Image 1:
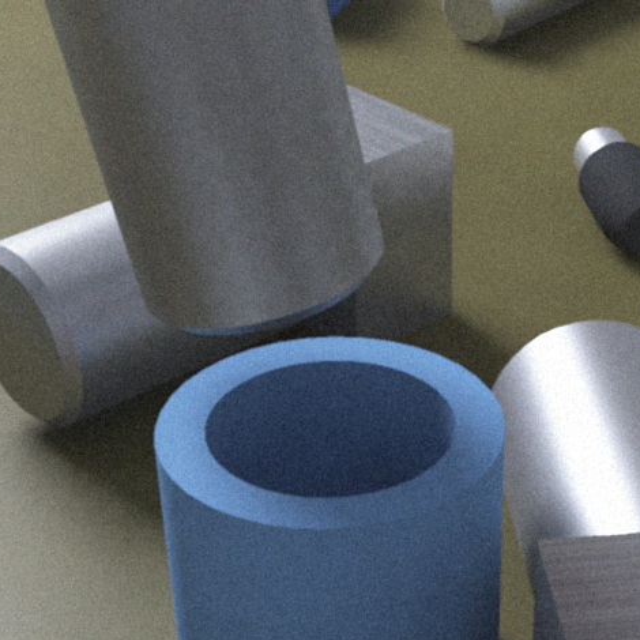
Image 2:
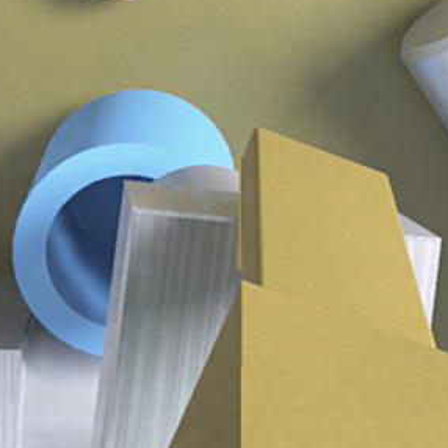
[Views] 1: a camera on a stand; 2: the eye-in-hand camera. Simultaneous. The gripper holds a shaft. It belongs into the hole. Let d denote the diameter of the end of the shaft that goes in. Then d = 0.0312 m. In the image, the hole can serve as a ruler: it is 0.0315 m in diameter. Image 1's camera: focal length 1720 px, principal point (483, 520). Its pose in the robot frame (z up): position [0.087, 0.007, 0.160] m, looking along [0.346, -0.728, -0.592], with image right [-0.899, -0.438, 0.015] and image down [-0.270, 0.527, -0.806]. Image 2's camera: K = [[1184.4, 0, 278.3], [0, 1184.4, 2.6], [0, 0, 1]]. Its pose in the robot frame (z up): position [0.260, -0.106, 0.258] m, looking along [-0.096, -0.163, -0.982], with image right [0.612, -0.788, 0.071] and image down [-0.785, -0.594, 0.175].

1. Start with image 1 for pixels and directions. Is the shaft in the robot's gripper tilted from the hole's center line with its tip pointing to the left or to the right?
right
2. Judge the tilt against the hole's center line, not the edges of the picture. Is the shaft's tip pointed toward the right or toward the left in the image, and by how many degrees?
Toward the right, 11°
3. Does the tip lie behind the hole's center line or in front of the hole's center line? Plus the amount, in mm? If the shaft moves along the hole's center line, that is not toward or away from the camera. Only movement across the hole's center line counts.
13.5 mm behind
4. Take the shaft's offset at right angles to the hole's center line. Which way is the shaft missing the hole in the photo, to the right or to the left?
It's missing it to the left.
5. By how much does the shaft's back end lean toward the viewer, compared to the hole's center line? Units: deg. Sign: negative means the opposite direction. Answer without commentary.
-4
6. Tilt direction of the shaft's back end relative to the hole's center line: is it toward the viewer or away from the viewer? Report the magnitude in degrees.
4° away
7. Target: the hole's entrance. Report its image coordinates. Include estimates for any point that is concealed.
(330, 425)
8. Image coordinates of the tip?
(268, 282)
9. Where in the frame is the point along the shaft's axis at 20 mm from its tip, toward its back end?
(225, 134)
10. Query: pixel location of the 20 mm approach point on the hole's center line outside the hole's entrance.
(324, 284)
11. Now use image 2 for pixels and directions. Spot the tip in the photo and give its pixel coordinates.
(201, 249)
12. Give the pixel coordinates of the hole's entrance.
(128, 252)
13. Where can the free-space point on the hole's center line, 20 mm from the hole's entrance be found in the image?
(122, 296)
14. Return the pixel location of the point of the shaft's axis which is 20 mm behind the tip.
(213, 272)
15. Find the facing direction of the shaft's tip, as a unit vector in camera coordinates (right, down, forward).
[-0.16, 0.02, 0.99]
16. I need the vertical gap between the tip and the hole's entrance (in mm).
13.2
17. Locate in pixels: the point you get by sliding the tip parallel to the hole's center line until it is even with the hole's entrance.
(201, 223)
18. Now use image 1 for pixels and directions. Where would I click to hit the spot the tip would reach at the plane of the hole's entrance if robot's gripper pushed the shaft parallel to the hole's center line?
(273, 371)
